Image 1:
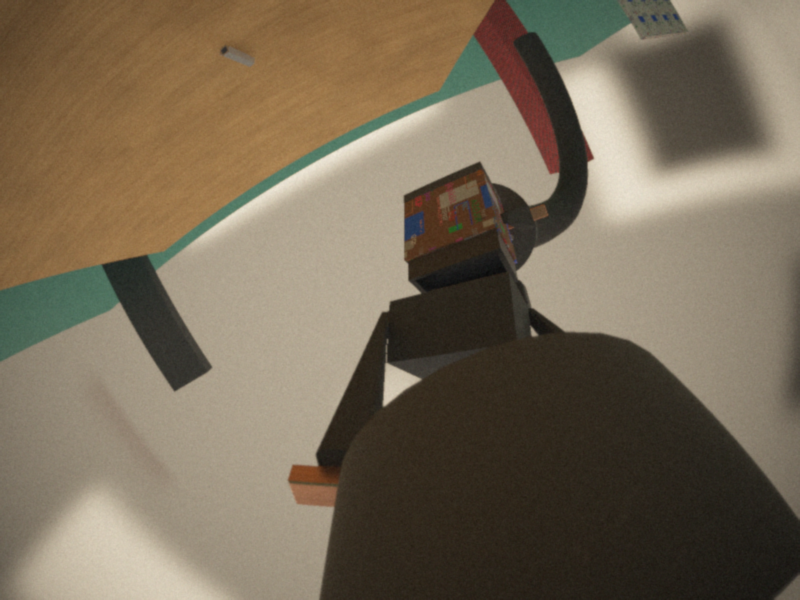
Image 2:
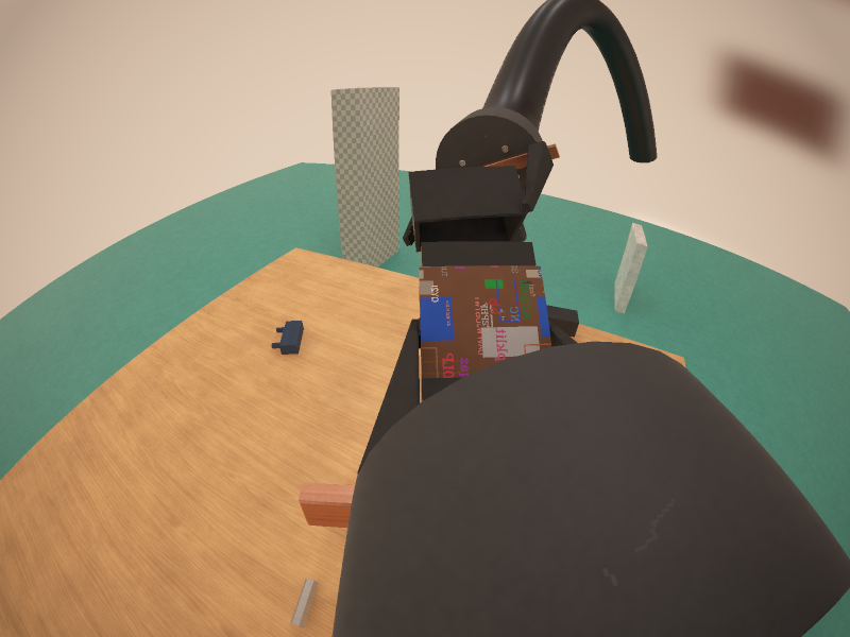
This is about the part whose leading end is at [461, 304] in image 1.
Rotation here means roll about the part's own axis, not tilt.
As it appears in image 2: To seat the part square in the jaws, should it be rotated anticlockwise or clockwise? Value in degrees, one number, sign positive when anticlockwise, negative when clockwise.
31
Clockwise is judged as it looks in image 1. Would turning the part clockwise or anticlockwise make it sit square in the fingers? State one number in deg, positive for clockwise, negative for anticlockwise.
31
